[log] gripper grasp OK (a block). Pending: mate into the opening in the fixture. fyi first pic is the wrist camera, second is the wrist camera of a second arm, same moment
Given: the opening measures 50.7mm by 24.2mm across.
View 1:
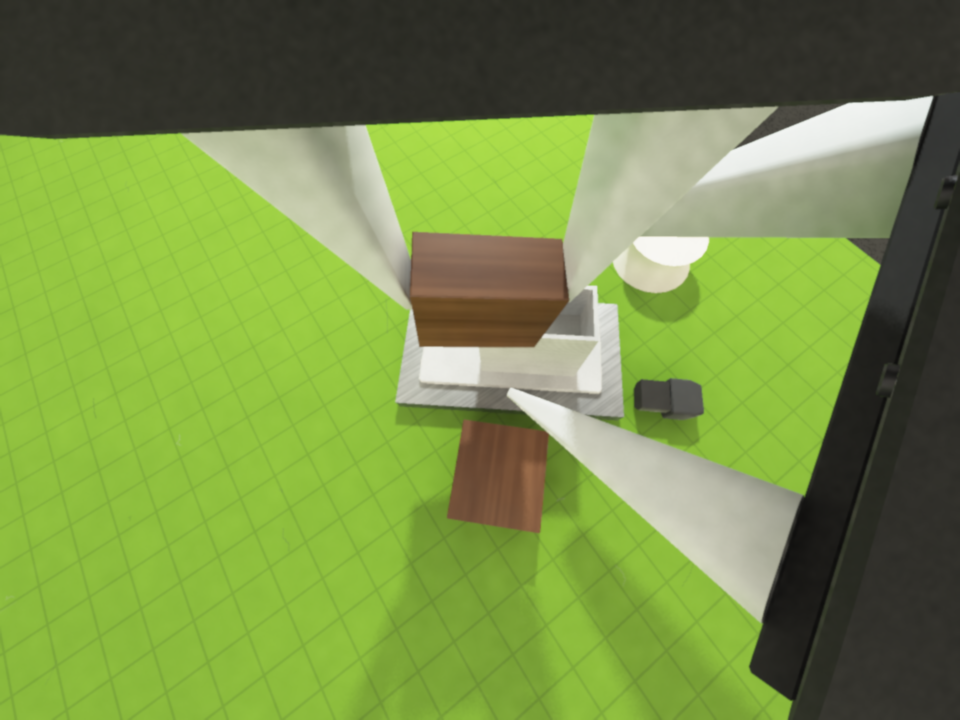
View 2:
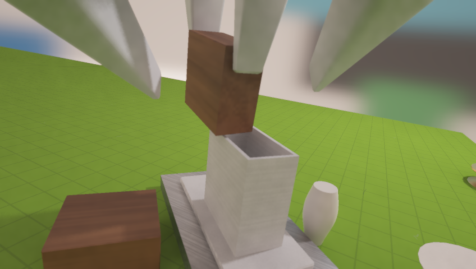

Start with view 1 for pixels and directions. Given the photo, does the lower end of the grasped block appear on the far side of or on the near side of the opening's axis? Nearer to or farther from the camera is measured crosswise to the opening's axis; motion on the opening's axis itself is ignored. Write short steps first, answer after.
View 1: bottom at (477, 323), opening at (538, 309)
View 2: bottom at (215, 116), opening at (249, 138)
Let g be the gap along the axis, d the offset away from view 1's camera, and s the offset to the right in view 1
s ≈ -27.0 mm
In view 1 it looks -11.4 mm out along the axis: 0.48 g + 0.87 d + 0.15 s = -11.4
In view 2 it looks 10.7 mm out along the axis: 0.95 g + 0.14 d - 0.28 s = 10.7
Solving: g = 5.0 mm, d = -11.2 mm
Final answer: Near side
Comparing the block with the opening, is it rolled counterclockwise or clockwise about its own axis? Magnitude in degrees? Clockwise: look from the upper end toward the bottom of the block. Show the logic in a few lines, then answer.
Across its bottom, its midline runs from (421, 322) to (531, 323)
Matched to the opening, that would run from (421, 316) to (531, 329)
So it's rolled about 6° counterclockwise
Final answer: Counterclockwise, 6°
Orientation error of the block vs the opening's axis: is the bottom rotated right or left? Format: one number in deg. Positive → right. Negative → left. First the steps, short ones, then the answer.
Bottom at (477, 323)
30 mm back along its center line: (484, 290)
If it were straight, that would be at (472, 286)
The difference has a component of 12.2 px right
At about 2.77 px/mm, that's 12.2 / 2.77 = 4.4 mm
Its upper end leans asin(4.4 / 30) = 8° that way, so its bottom points left
Final answer: -8
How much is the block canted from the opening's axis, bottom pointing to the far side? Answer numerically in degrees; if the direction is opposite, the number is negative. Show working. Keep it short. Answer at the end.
If it were straight, the block would be seen about 26° from end-on
It's seen about 24° from end-on
Its upper end leans 26 - 24 = 2° to the near side, so its bottom points to the far side
Final answer: 2
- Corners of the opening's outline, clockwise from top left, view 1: (485, 284), (593, 289), (594, 336), (481, 330)
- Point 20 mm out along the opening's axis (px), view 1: (543, 286)
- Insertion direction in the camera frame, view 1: [0.02, 0.34, 0.94]
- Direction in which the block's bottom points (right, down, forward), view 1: [-0.13, 0.30, 0.95]
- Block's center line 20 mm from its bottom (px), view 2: (219, 85)
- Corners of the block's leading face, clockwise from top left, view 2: (185, 103), (215, 101), (250, 131), (215, 136)
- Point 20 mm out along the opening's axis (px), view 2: (254, 102)
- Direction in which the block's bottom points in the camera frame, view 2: [-0.14, 0.89, 0.44]
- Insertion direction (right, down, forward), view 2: [-0.11, 0.95, 0.30]
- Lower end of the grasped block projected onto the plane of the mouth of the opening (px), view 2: (215, 124)
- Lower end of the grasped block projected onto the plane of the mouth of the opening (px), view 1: (477, 327)
